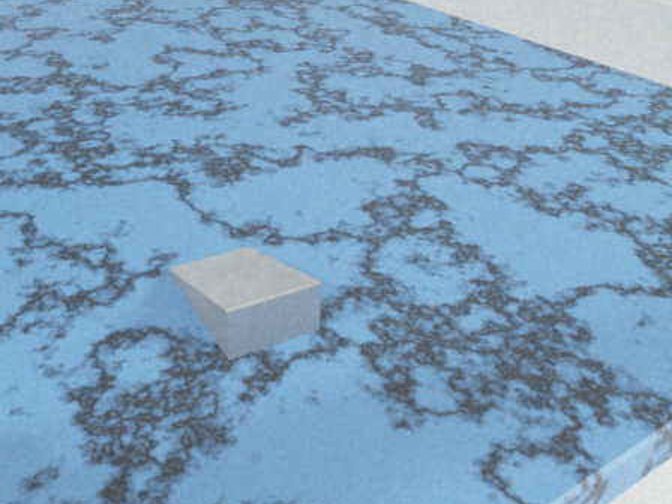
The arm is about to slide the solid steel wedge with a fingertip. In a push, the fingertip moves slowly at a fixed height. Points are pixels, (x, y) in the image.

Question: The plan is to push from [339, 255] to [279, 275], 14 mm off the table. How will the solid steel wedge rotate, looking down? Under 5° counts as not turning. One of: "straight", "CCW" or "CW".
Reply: straight
